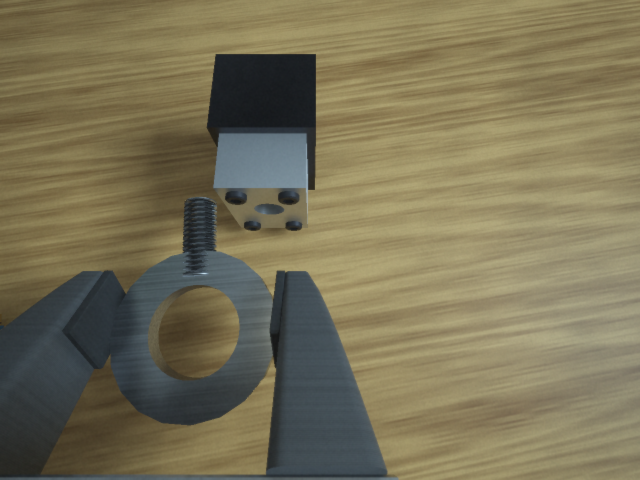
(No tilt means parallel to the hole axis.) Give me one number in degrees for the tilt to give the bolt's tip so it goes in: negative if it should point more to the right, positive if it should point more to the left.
-5°
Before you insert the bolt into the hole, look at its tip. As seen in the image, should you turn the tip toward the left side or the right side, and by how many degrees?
The right side, 5 degrees
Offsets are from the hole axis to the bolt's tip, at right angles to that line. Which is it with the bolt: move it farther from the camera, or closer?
Move it farther from the camera, 5 mm.
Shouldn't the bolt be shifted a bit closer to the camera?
No
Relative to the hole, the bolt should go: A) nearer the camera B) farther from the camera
B
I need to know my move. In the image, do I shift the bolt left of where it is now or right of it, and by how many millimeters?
Right of it, 22 mm
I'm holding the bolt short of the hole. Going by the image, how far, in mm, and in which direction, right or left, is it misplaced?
22 mm, left
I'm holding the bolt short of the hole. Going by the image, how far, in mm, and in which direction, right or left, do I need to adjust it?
22 mm, right
